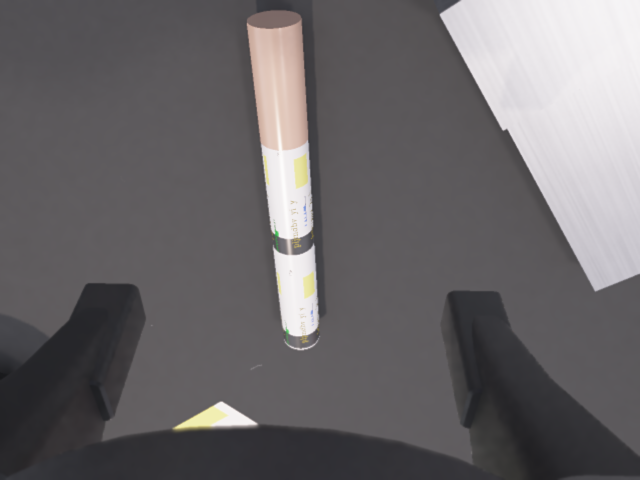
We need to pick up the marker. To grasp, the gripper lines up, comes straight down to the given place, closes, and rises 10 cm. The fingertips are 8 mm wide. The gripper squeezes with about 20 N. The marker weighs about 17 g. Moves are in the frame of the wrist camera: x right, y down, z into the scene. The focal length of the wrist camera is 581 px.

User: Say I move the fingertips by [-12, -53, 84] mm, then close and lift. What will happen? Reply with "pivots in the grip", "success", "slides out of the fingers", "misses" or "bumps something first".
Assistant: success

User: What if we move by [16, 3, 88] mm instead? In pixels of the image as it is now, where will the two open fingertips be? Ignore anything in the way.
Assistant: [267, 284] and [436, 288]

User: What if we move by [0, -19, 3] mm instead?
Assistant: [147, 208] and [440, 214]

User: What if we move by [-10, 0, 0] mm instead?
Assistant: [91, 302] and [390, 308]

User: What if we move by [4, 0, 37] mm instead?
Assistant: [200, 287] and [426, 291]

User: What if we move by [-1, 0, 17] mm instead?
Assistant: [161, 294] and [423, 300]

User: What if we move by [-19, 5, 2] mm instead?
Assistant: [50, 328] and [343, 334]

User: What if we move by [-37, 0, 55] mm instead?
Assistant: [73, 282] and [275, 286]
